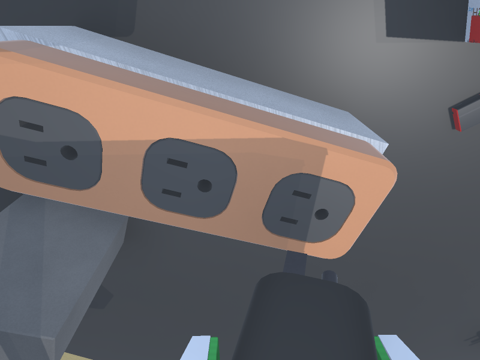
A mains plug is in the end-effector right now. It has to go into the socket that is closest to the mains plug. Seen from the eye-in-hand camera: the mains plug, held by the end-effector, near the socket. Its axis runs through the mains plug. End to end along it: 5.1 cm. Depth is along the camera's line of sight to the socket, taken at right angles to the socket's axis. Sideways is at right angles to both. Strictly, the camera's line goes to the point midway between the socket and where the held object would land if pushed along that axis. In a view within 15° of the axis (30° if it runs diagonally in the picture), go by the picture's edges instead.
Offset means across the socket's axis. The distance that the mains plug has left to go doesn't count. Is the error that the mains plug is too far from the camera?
Yes
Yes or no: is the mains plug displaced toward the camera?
No
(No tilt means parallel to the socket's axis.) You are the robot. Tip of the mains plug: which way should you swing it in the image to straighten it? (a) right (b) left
b
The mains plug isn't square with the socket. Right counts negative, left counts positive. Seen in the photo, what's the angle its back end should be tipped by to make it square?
-15°
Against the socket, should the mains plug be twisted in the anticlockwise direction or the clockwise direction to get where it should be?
clockwise
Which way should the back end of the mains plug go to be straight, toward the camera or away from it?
Away from the camera, by 11°.
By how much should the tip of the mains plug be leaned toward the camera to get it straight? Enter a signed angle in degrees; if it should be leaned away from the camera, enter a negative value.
11°
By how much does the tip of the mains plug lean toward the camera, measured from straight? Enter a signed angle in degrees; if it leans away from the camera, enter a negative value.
-11°
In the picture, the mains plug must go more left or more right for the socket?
More right
